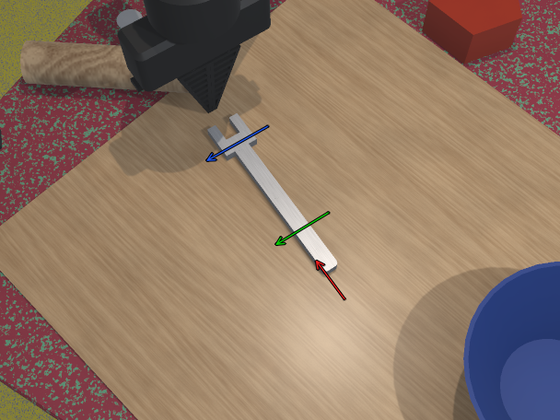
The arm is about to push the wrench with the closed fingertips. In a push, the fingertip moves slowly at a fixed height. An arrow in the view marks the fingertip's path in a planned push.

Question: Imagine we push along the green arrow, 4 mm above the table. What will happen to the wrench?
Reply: It slides, and turns clockwise by about 20° (seen from above).
